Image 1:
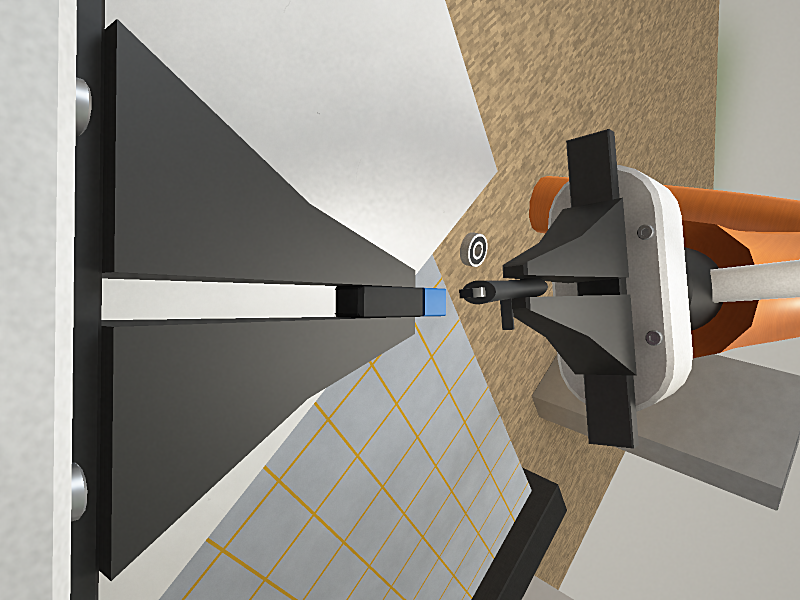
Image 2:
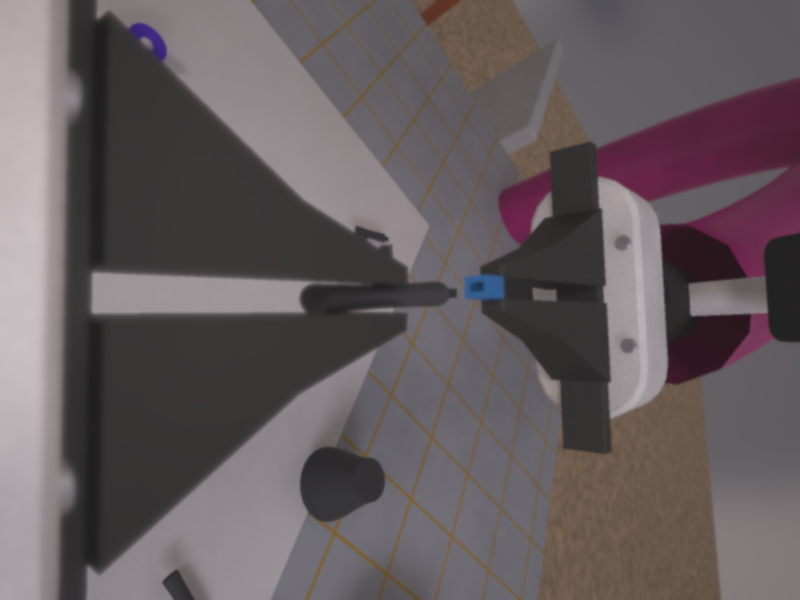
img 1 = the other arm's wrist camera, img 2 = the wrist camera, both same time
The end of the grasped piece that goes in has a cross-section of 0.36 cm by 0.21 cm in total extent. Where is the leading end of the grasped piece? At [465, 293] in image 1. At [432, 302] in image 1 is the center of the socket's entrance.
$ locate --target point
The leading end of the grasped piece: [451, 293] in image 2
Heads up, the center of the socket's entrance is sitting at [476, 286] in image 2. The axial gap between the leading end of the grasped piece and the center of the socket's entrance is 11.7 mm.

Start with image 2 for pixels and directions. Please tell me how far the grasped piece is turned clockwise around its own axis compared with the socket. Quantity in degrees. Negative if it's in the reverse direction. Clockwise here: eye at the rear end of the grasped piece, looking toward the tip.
+4

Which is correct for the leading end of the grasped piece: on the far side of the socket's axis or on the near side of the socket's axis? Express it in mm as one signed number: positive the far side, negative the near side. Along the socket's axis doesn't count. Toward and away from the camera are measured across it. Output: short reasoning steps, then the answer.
Image 2: tip at [451, 293], socket at [476, 286]
Image 1: tip at [465, 293], socket at [432, 302]
Let g be the gap along the axis, d the offset away from image 2's camera, and s the offset downward in image 2
s ≈ 1.9 mm
In image 2 it looks 5.6 mm out along the axis: 0.53 g + 0.85 d - 0.01 s = 5.6
In image 1 it looks 7.5 mm out along the axis: 0.61 g - 0.78 d - 0.11 s = 7.5
Solving: g = 11.7 mm, d = -0.7 mm
Answer: -0.7

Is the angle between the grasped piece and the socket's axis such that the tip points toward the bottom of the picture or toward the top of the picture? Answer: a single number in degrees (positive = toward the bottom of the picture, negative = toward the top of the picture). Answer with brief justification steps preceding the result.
Tip at [451, 293]
30 mm back along its center line: [348, 297]
If it were straight, that would be at [357, 286]
The difference has a component of 11.9 px toward the bottom of the picture
At about 5.45 px/mm, that's 11.9 / 5.45 = 2.2 mm
Its rear end leans asin(2.2 / 30) = 4° that way, so its tip points toward the top of the picture
Answer: -4

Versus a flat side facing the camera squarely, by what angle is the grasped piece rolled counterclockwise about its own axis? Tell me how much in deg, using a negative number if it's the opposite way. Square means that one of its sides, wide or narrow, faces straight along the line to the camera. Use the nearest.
-2

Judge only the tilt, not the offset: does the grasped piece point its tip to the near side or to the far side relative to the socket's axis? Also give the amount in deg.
Near side, 4 degrees

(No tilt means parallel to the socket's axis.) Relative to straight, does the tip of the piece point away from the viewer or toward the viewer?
toward
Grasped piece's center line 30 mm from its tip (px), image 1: [521, 288]
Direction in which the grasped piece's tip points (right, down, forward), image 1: [-0.59, 0.05, -0.80]
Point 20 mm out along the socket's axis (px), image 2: [427, 282]
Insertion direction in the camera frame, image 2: [0.64, 0.03, 0.77]
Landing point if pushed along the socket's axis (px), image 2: [478, 295]
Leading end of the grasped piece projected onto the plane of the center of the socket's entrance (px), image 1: [433, 292]

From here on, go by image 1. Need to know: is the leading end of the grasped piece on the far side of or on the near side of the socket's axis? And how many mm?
Near side, 0.4 mm
